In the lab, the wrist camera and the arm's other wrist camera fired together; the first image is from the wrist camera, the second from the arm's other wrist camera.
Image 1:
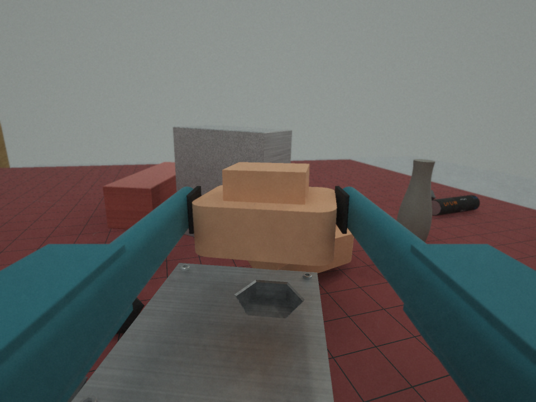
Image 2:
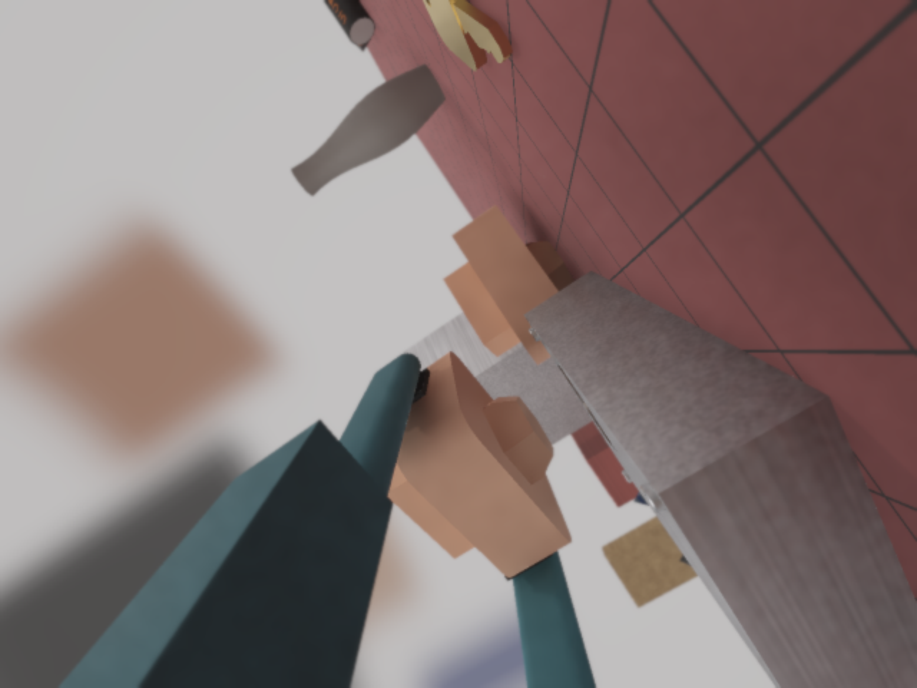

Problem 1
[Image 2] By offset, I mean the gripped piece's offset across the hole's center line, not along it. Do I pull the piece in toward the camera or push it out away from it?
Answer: Pull it in toward the camera, 7 mm.
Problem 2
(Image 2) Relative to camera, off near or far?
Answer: Far
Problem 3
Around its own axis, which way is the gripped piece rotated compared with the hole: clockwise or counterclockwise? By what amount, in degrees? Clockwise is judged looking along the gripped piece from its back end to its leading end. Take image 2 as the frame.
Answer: Clockwise, 5°
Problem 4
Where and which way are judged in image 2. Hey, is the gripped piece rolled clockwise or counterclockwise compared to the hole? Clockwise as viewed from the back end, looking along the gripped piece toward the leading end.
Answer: Clockwise
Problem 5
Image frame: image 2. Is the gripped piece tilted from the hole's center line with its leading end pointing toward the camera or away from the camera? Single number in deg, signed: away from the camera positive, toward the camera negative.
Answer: -2
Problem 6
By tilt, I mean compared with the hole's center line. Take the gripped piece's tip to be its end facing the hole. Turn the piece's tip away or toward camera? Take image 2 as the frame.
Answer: away
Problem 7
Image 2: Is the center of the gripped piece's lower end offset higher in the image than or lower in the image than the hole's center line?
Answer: Higher
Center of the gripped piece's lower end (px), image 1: [268, 259]
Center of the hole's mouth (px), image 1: [269, 297]
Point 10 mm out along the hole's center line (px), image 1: [269, 277]
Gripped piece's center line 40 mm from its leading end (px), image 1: [268, 175]
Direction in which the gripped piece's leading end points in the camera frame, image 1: [0.00, 0.97, 0.25]
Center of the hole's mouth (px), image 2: [584, 404]
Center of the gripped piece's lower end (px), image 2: [535, 424]
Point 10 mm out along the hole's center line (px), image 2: [554, 423]
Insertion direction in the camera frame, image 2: [0.83, -0.55, -0.13]
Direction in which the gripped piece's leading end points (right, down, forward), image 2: [0.81, -0.56, -0.17]
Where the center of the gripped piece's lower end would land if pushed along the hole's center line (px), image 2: [579, 397]
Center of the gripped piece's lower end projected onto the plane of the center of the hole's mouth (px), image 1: [267, 288]
